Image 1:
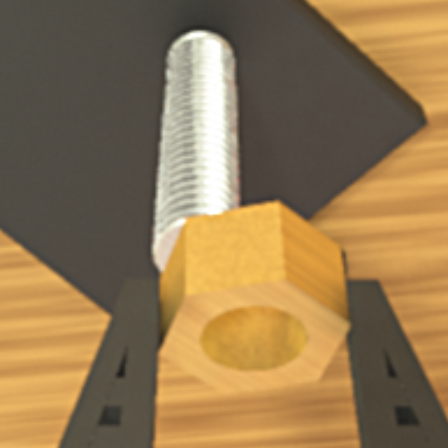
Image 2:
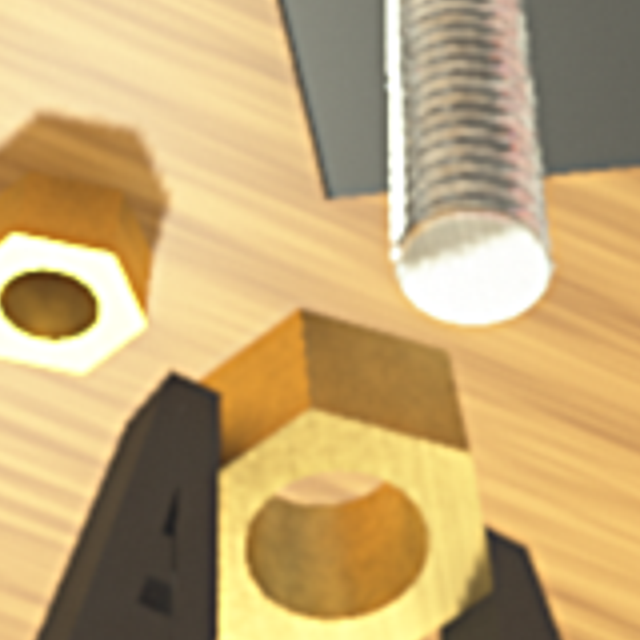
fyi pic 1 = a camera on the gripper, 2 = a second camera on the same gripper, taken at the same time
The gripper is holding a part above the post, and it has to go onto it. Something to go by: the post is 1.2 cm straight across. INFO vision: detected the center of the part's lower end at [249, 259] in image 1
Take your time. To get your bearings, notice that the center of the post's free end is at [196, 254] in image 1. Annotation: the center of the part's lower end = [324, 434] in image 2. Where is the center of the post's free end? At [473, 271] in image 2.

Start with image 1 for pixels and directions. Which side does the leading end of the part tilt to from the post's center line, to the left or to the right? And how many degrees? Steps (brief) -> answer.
Leading end at [249, 259]
10 mm back along its center line: [253, 337]
If it were straight, that would be at [252, 324]
The difference has a component of 1.7 px to the right
At about 8.9 px/mm, that's 1.7 / 8.9 = 0.2 mm
Its back end leans asin(0.2 / 10) = 1° that way, so its leading end points to the left
Answer: 1° left

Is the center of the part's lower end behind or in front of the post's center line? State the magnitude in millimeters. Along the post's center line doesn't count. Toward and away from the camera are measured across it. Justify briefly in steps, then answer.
Image 1: leading end at [249, 259], post at [196, 254]
Image 2: leading end at [324, 434], post at [473, 271]
Let g be the gap along the axis, d the offset away from image 1's camera, and s the offset to the right in image 1
s ≈ 6.7 mm
In image 1 it looks 0.4 mm out along the axis: 0.67 g + 0.75 d - 0.02 s = 0.4
In image 2 it looks 10.6 mm out along the axis: 0.74 g - 0.52 d - 0.43 s = 10.6
Solving: g = 11.5 mm, d = -9.6 mm
Answer: 9.6 mm in front

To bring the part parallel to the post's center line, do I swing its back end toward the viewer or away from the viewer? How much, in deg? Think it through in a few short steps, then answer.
If it were straight, the part would be seen about 42° from end-on
It's seen about 54° from end-on
Its back end leans 54 - 42 = 12° away from the viewer, so its leading end points toward the viewer
Answer: 12° toward

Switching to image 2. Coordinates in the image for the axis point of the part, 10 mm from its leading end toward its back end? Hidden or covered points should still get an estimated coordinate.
[336, 545]

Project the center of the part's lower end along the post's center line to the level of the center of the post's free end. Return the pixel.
[327, 304]

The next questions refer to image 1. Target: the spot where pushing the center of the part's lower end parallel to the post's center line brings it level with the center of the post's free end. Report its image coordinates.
[246, 195]
